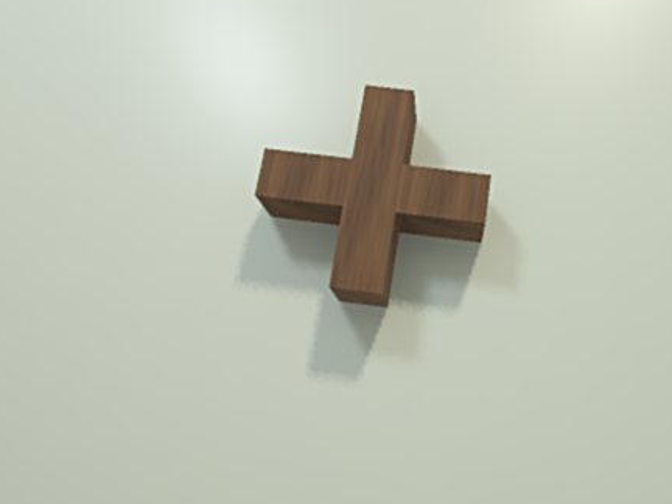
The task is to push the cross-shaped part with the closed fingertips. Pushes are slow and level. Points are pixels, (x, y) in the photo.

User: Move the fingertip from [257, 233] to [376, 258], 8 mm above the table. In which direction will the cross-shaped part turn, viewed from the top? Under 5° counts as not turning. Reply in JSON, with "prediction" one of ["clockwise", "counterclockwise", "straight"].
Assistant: {"prediction": "counterclockwise"}
